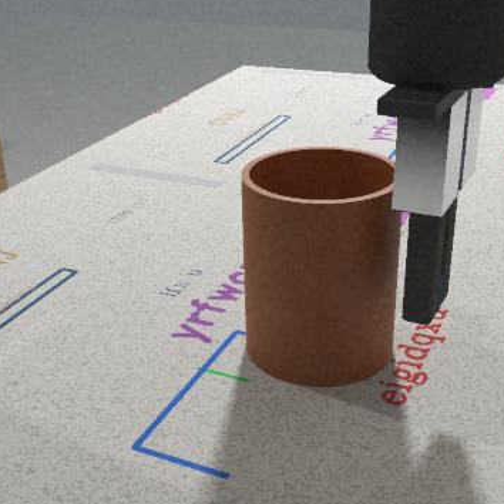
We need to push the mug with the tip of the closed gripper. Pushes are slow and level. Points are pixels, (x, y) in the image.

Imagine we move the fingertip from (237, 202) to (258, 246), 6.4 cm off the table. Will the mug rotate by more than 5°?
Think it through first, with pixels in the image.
In the image, it goes mostly down.
The center of mass is at (325, 268). Projected to the push's height, it's at (326, 220).
The push's line passes left of the center of mass.
Pushing down, left of the center of mass, turns it counterclockwise.
Answer: Yes
